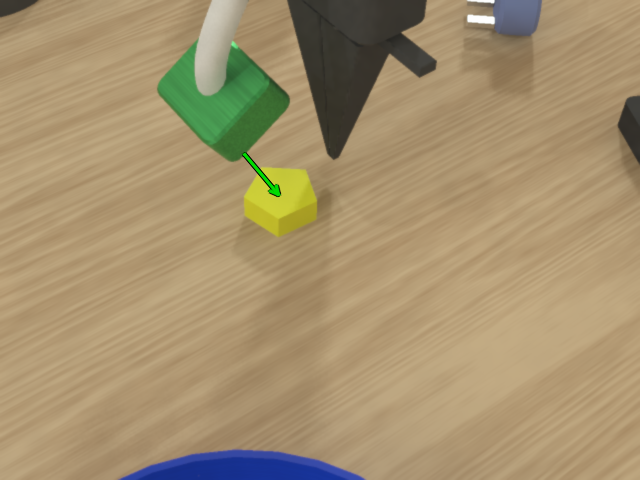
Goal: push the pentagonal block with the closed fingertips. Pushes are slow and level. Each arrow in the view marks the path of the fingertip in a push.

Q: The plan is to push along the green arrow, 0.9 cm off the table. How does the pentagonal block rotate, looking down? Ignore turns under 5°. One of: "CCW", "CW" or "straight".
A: straight

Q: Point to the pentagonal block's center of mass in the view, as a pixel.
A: (281, 199)
